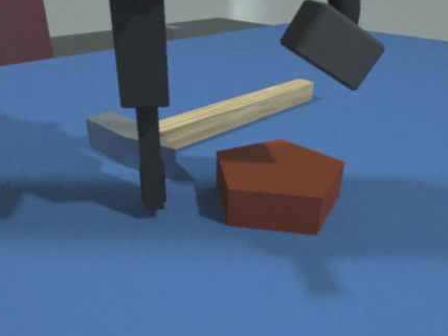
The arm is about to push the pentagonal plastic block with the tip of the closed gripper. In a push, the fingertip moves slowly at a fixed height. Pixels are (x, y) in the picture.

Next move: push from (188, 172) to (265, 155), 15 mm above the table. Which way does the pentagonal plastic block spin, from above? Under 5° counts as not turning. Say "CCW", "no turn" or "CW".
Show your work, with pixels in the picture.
In the picture, it goes mostly right.
The center of mass is at (276, 183). Projected to the push's height, it's at (277, 177).
The push's line passes above the center of mass.
Pushing right, above the center of mass, turns it clockwise.
Answer: CW
